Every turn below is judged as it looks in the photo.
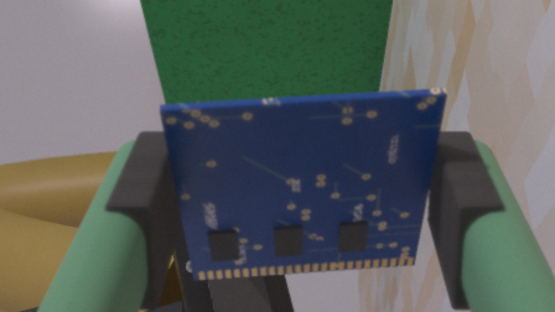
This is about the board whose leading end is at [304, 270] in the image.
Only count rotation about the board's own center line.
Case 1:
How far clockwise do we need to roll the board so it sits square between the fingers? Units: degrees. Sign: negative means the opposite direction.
4.3

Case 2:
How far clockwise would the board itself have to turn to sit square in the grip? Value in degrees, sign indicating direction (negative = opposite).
4.3
